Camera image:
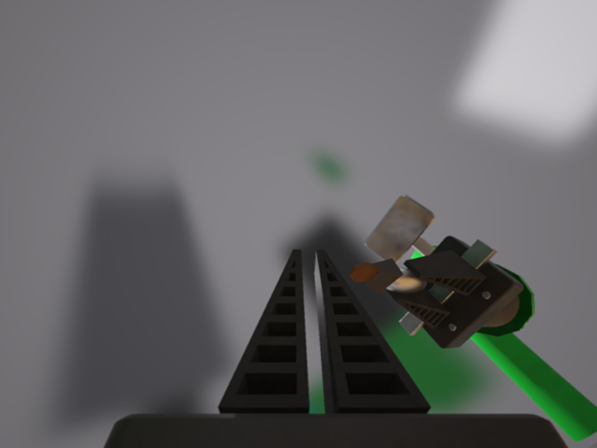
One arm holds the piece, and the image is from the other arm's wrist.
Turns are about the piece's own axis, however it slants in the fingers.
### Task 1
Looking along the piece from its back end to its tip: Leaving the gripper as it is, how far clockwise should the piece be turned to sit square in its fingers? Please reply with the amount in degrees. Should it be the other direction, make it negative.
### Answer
10

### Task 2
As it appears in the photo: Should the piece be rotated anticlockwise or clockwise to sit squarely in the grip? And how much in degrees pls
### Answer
anticlockwise, 10°

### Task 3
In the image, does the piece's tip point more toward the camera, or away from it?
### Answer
toward
